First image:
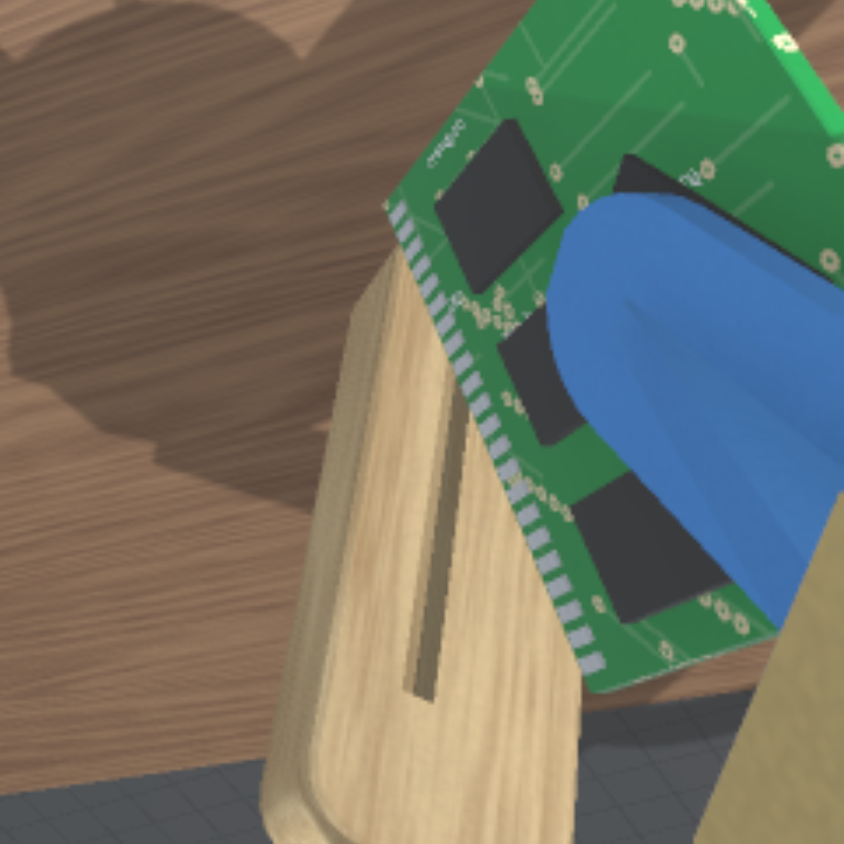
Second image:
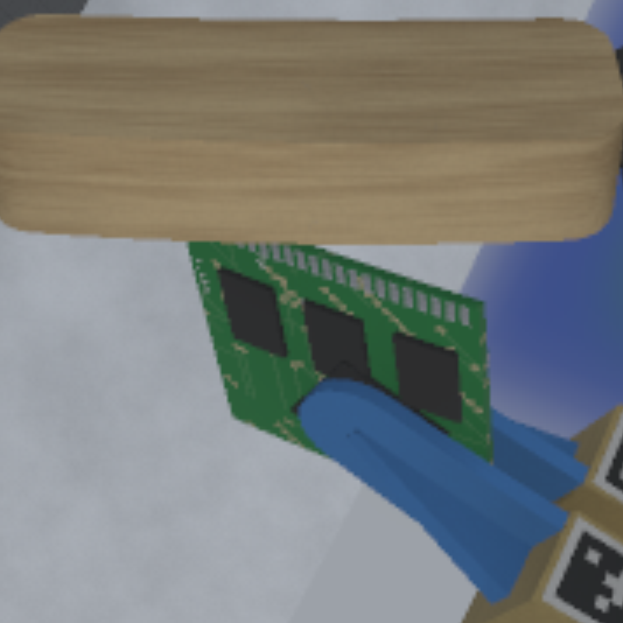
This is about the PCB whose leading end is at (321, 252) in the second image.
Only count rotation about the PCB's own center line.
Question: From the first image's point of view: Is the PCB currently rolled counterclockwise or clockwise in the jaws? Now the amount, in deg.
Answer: counterclockwise, 5 deg

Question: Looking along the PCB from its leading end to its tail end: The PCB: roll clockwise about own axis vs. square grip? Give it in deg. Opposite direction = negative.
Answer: +5

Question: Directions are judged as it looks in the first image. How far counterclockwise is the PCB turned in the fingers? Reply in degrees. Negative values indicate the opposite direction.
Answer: +5
